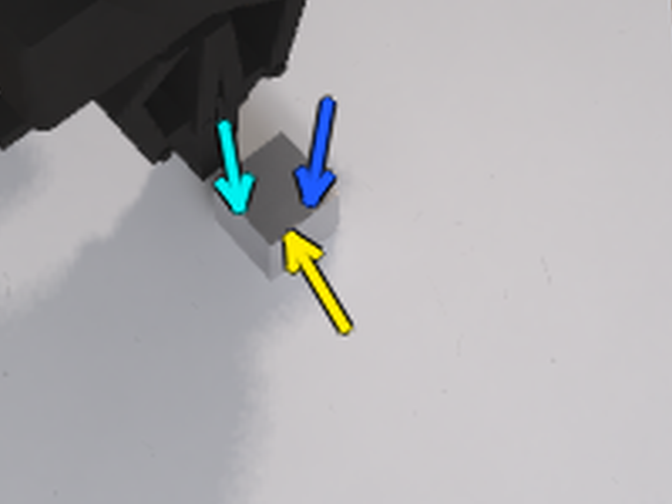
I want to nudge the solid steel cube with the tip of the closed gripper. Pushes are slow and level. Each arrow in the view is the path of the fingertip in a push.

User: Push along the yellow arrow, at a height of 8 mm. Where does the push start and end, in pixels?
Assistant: From (345, 328) to (291, 237)

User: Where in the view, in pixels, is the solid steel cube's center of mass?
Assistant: (276, 206)

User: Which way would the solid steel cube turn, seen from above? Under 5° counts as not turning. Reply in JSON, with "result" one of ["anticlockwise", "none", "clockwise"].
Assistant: {"result": "none"}
